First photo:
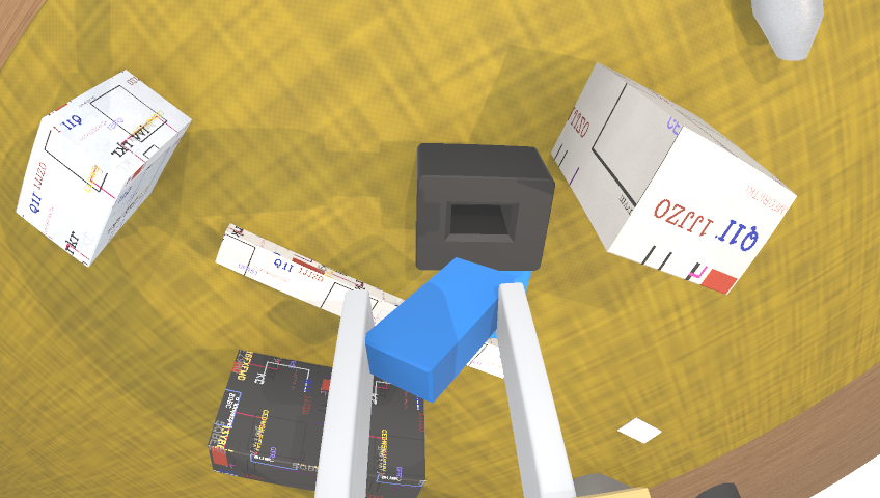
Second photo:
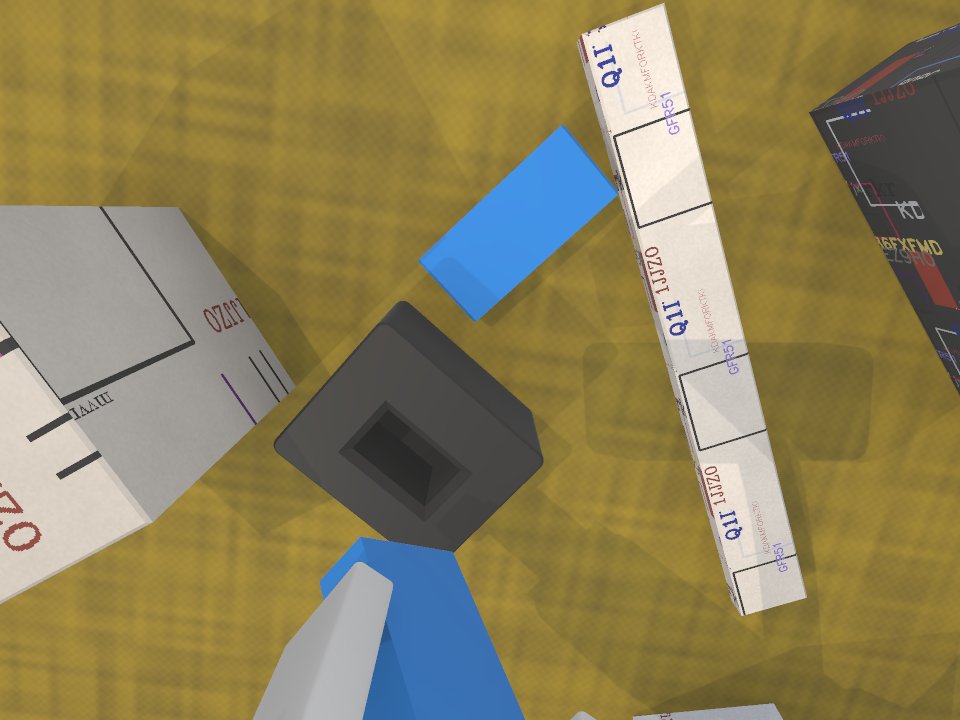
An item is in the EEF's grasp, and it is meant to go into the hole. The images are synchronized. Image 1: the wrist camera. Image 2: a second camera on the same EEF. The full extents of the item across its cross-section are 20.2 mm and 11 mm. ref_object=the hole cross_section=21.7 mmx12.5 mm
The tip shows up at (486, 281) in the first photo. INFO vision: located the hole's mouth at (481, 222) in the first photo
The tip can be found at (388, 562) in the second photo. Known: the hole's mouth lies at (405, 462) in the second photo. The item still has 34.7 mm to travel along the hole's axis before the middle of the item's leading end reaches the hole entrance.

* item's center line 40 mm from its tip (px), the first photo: (407, 359)
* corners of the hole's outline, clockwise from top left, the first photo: (452, 206), (513, 207), (509, 237), (450, 236)
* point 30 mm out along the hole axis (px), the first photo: (492, 273)
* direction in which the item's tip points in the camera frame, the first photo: [0.54, -0.42, 0.73]
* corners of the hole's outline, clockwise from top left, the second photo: (386, 412), (460, 474), (424, 511), (350, 451)
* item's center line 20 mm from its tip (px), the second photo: (428, 681)
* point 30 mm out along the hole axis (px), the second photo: (383, 535)
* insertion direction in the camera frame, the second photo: [0.00, -0.25, 0.97]
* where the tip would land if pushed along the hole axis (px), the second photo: (412, 471)
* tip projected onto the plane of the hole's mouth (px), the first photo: (474, 221)
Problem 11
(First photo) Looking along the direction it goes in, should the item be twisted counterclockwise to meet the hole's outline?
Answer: No.
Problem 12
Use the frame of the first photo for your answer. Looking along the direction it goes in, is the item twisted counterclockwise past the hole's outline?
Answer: Yes.
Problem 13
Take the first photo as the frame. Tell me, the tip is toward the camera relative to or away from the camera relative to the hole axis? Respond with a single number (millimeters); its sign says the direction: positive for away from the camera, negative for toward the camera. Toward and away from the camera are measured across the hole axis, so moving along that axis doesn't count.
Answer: -1
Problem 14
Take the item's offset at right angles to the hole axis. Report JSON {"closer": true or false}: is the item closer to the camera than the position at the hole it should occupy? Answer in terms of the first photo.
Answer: {"closer": true}
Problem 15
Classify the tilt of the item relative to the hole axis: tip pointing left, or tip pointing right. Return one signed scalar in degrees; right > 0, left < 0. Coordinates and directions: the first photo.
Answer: 32.9
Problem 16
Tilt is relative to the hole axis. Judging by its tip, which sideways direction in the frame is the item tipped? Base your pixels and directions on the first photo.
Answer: Right
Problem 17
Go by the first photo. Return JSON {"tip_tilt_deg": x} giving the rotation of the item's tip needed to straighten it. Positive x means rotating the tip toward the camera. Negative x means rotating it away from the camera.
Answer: {"tip_tilt_deg": 12.5}
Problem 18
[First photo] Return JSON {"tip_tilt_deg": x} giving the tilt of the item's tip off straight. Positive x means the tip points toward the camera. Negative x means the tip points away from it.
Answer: {"tip_tilt_deg": -12.5}
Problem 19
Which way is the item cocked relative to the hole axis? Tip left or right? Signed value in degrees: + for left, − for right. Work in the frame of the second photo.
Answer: 29.7
